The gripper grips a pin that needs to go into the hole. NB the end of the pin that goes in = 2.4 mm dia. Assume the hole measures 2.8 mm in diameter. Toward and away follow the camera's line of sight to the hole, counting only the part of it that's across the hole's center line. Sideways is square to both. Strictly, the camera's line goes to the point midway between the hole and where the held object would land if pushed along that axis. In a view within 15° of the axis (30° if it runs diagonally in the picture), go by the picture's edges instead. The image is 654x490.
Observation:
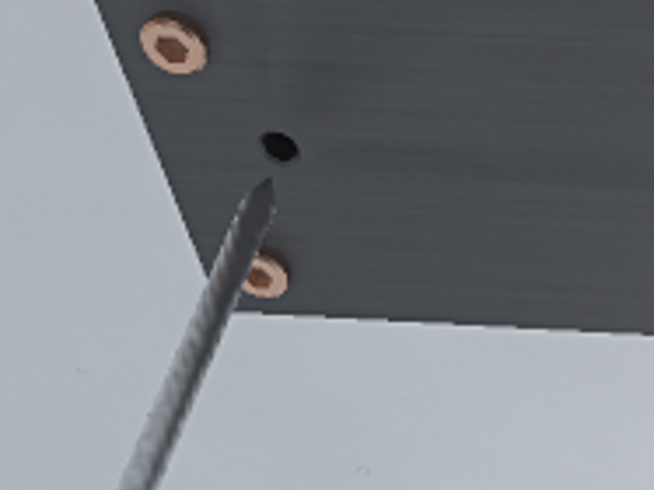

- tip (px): (270, 178)
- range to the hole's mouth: 16.4 cm
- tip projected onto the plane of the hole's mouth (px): (285, 149)
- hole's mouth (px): (279, 148)
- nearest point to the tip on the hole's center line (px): (264, 178)
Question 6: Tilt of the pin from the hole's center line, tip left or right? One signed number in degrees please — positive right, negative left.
-2.1
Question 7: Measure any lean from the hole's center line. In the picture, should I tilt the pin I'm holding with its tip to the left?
No
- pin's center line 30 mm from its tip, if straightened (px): (127, 455)
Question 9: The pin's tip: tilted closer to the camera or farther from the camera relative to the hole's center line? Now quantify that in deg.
farther, 10.5°
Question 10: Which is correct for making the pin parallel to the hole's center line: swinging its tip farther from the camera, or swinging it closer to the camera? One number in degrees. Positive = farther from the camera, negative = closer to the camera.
-10.5
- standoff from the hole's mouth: 3.7 mm
